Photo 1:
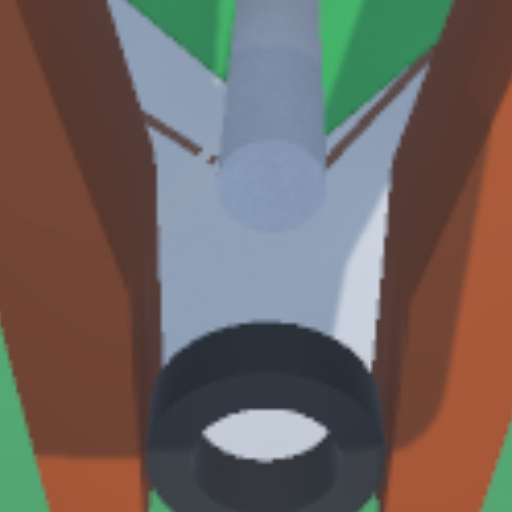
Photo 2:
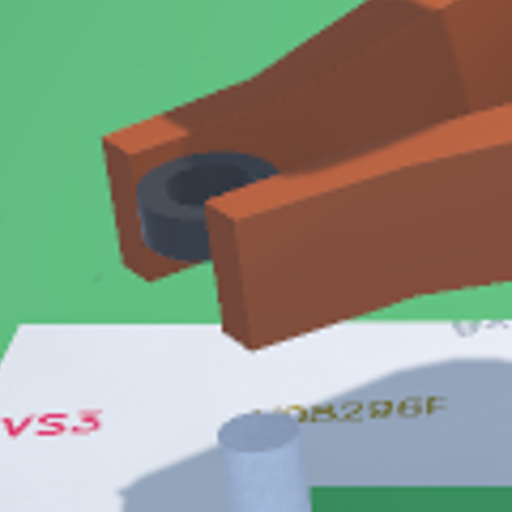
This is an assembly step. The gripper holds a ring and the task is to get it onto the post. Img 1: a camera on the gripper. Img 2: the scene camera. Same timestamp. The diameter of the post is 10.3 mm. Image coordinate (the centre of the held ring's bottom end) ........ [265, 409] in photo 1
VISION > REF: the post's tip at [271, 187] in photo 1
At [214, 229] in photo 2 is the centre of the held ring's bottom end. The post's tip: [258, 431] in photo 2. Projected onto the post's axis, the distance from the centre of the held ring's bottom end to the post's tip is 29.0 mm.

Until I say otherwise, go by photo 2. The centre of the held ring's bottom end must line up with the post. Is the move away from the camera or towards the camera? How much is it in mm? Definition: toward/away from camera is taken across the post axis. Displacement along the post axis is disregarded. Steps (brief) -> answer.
Photo 2: leading end at [214, 229], post at [258, 431]
Photo 1: leading end at [265, 409], post at [271, 187]
Let g be the gap along the axis, d the offset away from photo 2's camera, and s the offset to the right in photo 2
s ≈ -1.6 mm
In photo 2 it looks 24.7 mm out along the axis: 0.87 g + 0.5 d = 24.7
In photo 1 it looks 0.0 mm across the axis (right is positive): -0.89 d + 0.46 s = 0.0
Solving: g = 28.9 mm, d = -0.8 mm
Answer: 0.8 mm away
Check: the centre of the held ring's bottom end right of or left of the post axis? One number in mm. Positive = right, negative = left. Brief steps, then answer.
Leading end at [214, 229], post at [258, 431]
Gap along the axis ≈ 29.0 mm
Pushed straight on, it lands at [246, 436]
Its miss has a component of 12.8 px left
Scale that way ≈ 8.04 px/mm
Offset = 12.8 / 8.04 = 1.6 mm
Answer: -1.6
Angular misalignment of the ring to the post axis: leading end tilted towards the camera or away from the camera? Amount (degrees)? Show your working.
Leading end at [214, 229]
10 mm back along its center line: [204, 154]
If it were straight, that would be at [203, 153]
The difference has a component of 0.9 px towards the camera
At about 3.64 px/mm, that's 0.9 / 3.64 = 0.2 mm
Its tail end leans asin(0.2 / 10) = 1° that way, so its leading end points away from the camera
Answer: 1° away
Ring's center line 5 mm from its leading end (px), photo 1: [265, 455]
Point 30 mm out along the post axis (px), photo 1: [265, 400]
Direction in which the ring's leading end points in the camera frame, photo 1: [-0.02, -0.64, 0.77]
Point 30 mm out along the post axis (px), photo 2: [226, 216]
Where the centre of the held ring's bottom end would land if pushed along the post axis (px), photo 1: [271, 203]
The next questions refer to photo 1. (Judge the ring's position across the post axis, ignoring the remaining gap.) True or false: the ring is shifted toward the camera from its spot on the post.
False
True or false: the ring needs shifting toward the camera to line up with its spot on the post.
True
